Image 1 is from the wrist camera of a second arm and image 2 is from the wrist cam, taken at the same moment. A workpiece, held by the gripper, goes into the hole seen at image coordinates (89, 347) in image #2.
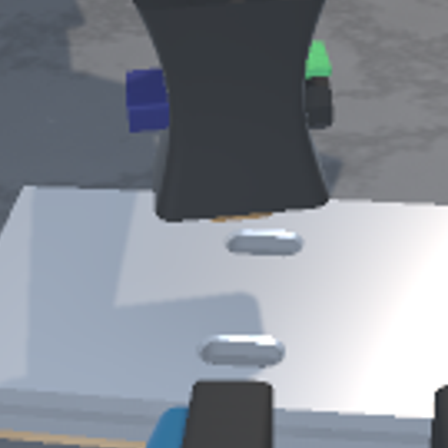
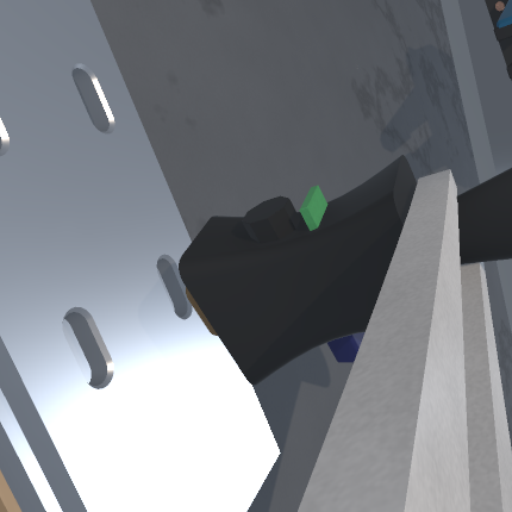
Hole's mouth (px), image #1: [263, 242]
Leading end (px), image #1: [240, 212]
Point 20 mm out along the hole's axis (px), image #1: [259, 168]
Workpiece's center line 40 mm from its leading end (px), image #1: [231, 35]
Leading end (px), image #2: [203, 308]
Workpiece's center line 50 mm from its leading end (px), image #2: [417, 245]
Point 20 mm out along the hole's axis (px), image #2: [176, 322]
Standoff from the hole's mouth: 18.3 mm
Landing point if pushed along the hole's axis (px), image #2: [130, 329]
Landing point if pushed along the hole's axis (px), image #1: [245, 280]
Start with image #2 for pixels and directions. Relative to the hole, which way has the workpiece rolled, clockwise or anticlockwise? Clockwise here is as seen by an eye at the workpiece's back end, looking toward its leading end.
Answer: Anticlockwise
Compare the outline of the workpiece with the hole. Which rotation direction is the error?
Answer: Counterclockwise
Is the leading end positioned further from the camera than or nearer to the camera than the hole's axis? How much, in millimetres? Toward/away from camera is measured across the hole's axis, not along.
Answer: Further, 12.9 mm
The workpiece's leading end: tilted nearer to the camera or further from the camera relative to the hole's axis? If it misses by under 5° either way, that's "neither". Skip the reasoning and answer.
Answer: neither
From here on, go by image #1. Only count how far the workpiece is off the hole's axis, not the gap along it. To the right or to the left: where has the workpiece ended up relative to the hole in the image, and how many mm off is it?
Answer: To the left, 4.4 mm
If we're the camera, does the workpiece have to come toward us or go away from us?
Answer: away from us
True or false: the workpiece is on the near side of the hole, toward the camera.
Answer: True
